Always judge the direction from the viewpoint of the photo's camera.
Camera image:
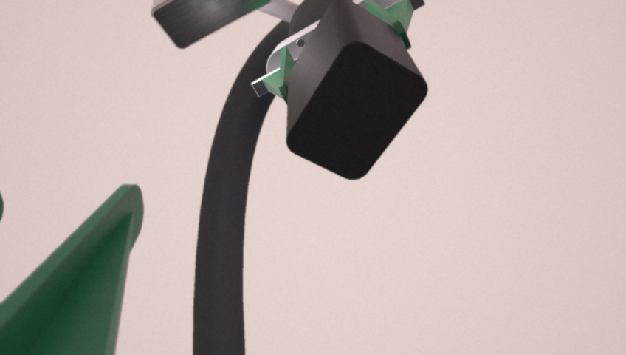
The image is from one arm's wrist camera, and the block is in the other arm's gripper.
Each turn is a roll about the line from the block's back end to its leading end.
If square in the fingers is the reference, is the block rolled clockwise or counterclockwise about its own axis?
counterclockwise
